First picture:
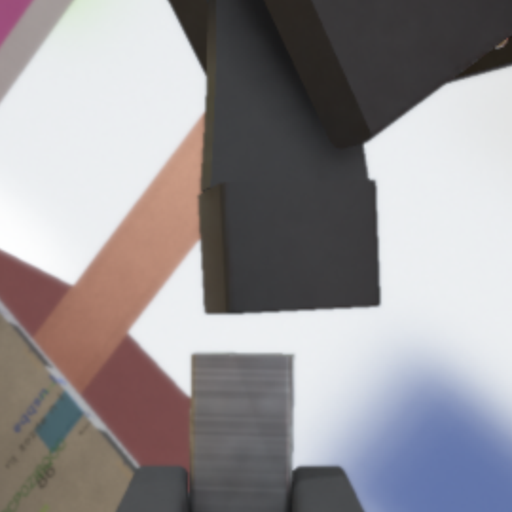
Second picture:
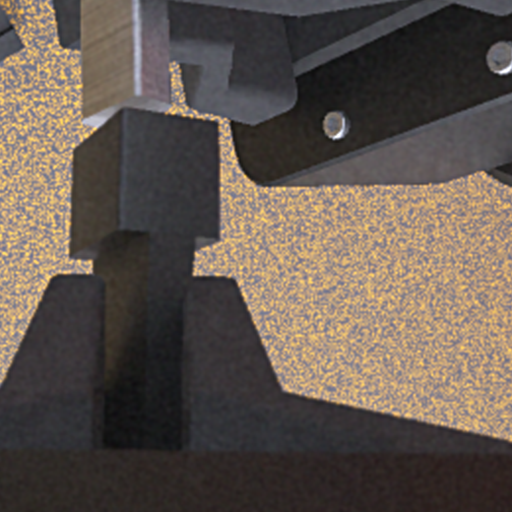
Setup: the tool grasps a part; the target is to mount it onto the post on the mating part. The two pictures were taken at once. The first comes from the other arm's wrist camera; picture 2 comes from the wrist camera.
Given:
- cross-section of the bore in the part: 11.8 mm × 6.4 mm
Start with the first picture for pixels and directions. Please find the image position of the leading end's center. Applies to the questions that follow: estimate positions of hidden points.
x=290, y=311
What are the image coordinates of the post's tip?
x=243, y=353
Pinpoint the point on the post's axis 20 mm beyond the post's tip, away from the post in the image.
x=246, y=172
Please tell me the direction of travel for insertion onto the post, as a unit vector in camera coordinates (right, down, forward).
[-0.02, 1.00, 0.09]
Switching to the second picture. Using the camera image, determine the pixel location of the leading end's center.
x=143, y=135
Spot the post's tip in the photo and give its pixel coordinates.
x=126, y=114
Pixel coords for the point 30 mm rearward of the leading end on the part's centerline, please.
x=138, y=393
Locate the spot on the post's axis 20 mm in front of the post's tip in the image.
x=129, y=271
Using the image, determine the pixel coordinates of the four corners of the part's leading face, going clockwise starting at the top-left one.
x=70, y=149, x=121, y=105, x=222, y=120, x=161, y=161
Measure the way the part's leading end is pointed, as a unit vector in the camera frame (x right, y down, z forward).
[0.01, -0.97, 0.25]
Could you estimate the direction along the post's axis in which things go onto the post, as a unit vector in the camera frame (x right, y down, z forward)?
[-0.03, -0.95, 0.30]
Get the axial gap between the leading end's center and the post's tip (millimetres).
5 mm
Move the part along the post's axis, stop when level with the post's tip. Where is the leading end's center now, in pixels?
x=142, y=98
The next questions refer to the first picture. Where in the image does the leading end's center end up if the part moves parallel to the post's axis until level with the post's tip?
x=289, y=353
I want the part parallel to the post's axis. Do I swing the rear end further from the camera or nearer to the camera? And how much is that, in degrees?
0°
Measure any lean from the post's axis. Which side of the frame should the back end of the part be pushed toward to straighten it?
Right
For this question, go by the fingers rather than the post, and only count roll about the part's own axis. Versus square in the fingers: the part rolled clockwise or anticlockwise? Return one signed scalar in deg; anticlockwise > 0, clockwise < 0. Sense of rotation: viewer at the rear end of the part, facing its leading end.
-22
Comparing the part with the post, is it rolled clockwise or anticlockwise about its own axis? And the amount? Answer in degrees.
Anticlockwise, 20°
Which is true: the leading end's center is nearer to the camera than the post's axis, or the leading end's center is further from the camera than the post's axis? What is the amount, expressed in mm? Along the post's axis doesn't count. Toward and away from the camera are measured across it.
Further, 1 mm
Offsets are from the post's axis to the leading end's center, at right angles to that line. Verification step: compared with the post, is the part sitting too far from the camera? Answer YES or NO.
YES
